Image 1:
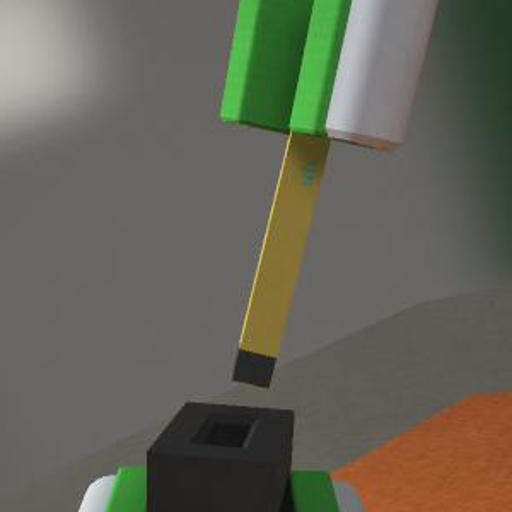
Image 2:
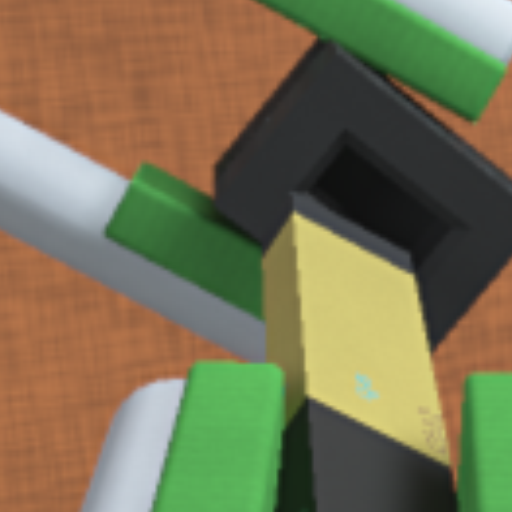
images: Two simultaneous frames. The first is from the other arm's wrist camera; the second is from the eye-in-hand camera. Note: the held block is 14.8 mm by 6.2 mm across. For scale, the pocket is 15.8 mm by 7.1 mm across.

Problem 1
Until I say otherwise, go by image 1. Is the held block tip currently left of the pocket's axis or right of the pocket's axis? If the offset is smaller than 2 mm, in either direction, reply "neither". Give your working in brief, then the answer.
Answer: Tip at (249, 379), pocket at (227, 429)
Gap along the axis ≈ 10.8 mm
Pushed straight in, it lands at (247, 438)
Its miss has a component of 20.5 px right
Scale that way ≈ 5.53 px/mm
Offset = 20.5 / 5.53 = 3.7 mm
Answer: Right

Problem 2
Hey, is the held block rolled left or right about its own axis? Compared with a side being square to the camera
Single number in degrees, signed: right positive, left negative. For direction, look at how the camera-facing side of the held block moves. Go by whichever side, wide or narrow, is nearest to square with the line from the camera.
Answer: 2

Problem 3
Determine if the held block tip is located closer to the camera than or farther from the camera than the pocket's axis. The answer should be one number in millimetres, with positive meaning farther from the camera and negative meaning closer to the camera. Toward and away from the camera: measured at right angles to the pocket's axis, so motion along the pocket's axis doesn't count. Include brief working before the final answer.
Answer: Image 1: tip at (249, 379), pocket at (227, 429)
Image 2: tip at (335, 244), pocket at (381, 212)
Let g be the gap along the axis, d the offset away from image 1's camera, and s the offset to the right in image 1
s ≈ 3.7 mm
In image 1 it looks 8.8 mm out along the axis: 0.95 g + 0.32 d = 8.8
In image 2 it looks 1.4 mm out along the axis: 0.24 g + 0.76 d + 0.6 s = 1.4
Solving: g = 10.8 mm, d = -4.5 mm
Answer: -4.5

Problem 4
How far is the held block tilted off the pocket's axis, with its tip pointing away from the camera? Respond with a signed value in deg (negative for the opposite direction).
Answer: -6

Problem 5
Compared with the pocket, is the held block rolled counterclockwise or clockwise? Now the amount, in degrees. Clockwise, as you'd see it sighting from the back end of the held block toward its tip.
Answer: 8° counterclockwise

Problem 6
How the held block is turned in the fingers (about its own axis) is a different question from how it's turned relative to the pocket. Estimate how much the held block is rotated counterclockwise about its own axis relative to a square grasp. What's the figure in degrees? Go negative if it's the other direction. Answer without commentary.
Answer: -30

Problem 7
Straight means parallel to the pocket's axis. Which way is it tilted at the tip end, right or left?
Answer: left

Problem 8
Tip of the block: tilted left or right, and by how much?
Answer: Left by 11°
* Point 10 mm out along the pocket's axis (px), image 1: (229, 376)
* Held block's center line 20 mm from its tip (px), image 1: (277, 265)
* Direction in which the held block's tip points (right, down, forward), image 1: [-0.23, 0.95, 0.19]
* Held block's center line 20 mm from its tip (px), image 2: (347, 336)
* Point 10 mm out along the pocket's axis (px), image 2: (388, 233)
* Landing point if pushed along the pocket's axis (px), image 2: (329, 221)

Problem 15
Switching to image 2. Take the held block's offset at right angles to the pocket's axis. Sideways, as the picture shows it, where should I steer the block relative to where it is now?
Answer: Further right

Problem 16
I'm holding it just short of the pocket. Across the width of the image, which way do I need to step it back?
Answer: To the right.
